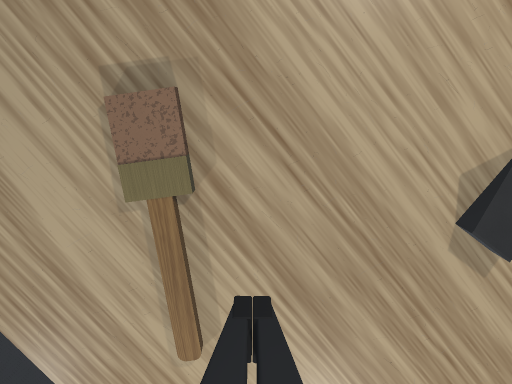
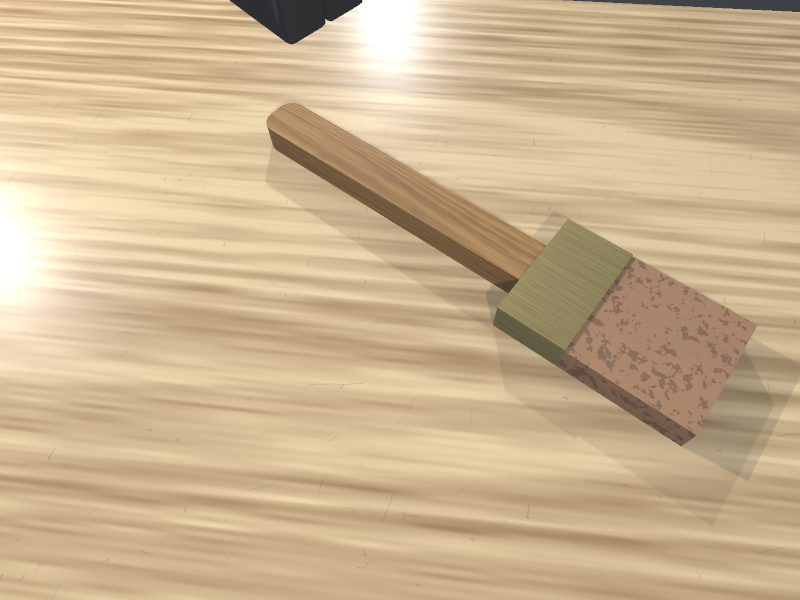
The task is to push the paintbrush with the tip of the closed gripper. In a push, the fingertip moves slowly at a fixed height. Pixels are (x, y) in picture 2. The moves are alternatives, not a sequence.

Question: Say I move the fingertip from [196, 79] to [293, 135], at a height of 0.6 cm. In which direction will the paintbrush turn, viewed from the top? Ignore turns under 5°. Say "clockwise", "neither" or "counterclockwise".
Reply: neither

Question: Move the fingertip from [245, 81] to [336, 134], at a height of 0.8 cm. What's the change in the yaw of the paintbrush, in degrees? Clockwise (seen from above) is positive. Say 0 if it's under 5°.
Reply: 0

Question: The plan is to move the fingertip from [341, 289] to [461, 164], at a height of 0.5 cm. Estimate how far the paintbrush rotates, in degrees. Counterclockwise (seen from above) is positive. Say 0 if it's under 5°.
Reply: -27

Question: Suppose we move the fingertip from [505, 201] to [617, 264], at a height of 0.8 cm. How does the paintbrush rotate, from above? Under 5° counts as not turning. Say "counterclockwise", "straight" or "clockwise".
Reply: clockwise

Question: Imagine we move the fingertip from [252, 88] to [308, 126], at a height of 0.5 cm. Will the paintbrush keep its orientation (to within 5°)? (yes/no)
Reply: yes
